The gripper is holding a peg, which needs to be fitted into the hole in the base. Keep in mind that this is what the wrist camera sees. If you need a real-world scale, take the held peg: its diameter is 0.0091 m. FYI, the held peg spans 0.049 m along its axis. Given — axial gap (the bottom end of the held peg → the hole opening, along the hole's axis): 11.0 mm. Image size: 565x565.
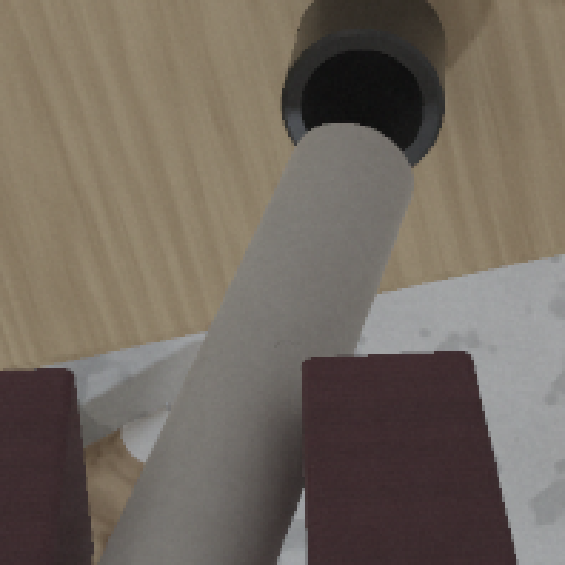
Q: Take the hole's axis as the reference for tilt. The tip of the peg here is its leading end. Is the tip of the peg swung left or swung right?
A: It's swung right.
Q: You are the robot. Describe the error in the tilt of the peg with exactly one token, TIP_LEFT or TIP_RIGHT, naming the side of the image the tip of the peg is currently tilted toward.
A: TIP_RIGHT
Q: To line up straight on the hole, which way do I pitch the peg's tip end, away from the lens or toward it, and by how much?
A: Away from the lens, 15.1°
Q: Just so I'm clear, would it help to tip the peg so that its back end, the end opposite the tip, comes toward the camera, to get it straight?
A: Yes
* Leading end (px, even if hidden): (356, 164)
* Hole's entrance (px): (362, 107)
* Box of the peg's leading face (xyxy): [313, 126, 400, 201]
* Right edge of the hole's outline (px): (423, 116)
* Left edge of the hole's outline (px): (301, 99)
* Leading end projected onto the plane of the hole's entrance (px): (364, 107)
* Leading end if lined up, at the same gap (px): (354, 164)
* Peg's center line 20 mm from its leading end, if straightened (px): (338, 293)
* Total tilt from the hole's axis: 17.8°
